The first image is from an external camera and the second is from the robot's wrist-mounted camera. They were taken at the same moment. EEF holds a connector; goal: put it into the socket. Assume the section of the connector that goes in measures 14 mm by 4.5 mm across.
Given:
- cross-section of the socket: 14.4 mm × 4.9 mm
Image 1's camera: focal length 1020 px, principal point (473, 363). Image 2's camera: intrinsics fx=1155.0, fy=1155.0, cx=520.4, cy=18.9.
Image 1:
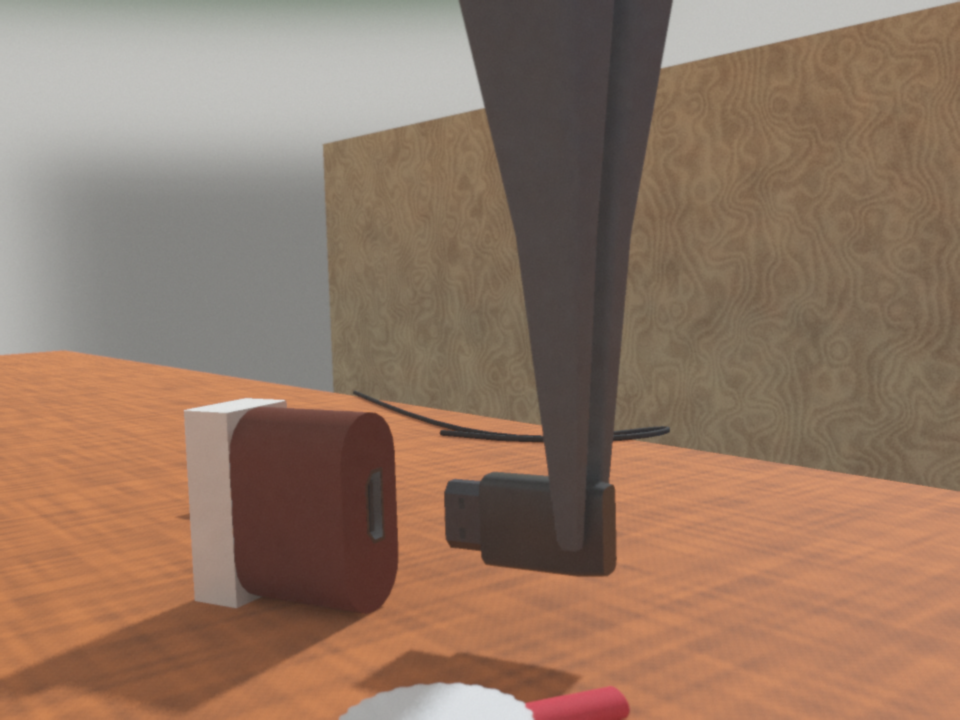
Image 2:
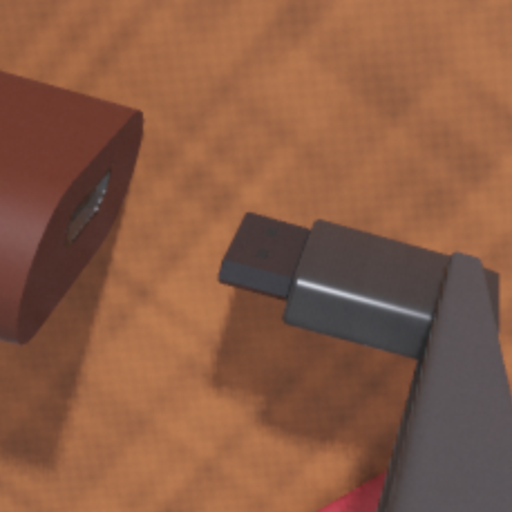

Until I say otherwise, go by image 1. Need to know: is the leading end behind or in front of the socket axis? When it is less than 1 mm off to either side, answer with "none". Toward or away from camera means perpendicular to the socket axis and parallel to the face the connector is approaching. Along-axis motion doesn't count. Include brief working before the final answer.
Image 1: leading end at (449, 513), socket at (374, 506)
Image 2: leading end at (230, 249), socket at (87, 209)
Let g be the gap along the axis, d the offset away from image 1's camera, and s the offset downward in image 1
s ≈ 0.0 mm
In image 1 it looks 15.4 mm out along the axis: 0.83 g + 0.55 d = 15.4
In image 2 it looks 0.1 mm across the axis (down is positive): -0.98 d - 0.22 s = 0.1
Solving: g = 18.6 mm, d = -0.1 mm
=> none
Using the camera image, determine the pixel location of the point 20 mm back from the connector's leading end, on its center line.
(537, 522)
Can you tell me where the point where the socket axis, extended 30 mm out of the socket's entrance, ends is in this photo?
(498, 519)
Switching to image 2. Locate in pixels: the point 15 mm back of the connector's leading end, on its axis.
(343, 280)
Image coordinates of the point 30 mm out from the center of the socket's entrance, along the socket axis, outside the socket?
(317, 272)
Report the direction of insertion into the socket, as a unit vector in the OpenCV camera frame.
[-0.95, -0.29, -0.10]
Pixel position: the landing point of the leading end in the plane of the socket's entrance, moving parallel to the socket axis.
(87, 210)
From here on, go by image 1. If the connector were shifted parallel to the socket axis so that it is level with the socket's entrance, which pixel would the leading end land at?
(374, 506)
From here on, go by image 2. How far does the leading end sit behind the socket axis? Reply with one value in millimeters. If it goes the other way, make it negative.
0.0
